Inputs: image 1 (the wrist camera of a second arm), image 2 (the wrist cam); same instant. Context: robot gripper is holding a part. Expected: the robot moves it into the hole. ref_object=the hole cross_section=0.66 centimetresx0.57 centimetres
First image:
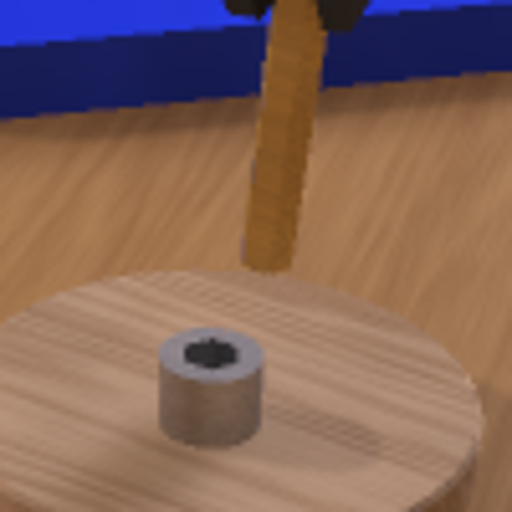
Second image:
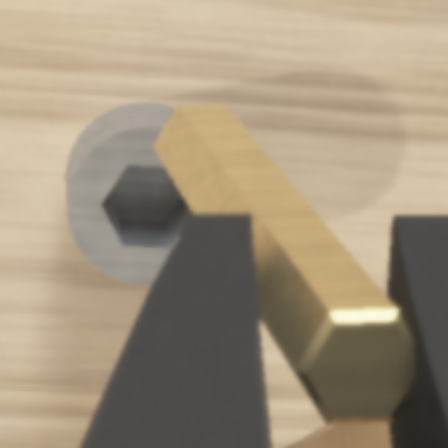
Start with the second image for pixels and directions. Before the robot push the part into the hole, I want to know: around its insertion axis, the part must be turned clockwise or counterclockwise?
Clockwise
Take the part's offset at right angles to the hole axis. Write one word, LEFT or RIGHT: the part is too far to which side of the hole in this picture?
RIGHT
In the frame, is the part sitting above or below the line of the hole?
Above
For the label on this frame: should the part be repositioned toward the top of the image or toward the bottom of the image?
Bottom
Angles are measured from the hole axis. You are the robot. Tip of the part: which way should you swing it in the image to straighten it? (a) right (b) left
a
